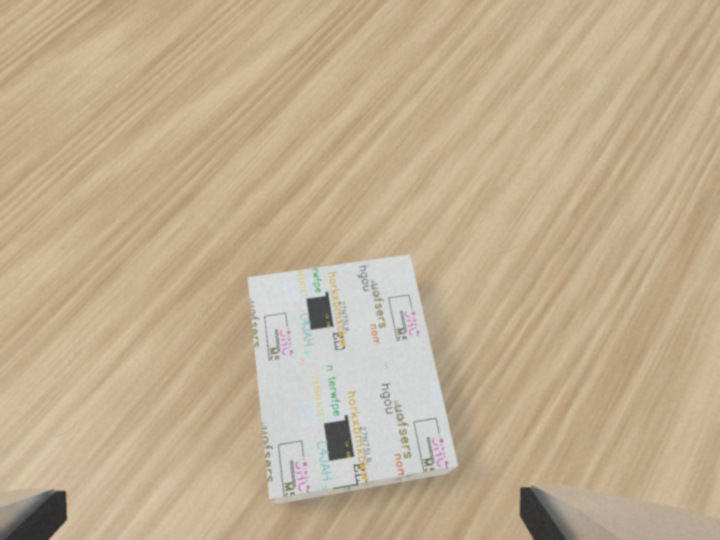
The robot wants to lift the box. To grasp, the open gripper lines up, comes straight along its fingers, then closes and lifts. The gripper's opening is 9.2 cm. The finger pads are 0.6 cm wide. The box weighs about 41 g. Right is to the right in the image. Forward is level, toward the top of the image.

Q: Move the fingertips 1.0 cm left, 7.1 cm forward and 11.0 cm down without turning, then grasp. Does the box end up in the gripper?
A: No.

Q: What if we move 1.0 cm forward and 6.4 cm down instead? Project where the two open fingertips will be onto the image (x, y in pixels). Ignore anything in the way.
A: (162, 483) and (460, 481)

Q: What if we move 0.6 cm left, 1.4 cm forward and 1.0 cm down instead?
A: (71, 441) and (472, 439)

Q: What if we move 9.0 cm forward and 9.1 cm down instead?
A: (208, 280) and (434, 280)

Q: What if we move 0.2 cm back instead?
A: (65, 516) and (520, 512)

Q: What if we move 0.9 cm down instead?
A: (84, 507) and (508, 503)
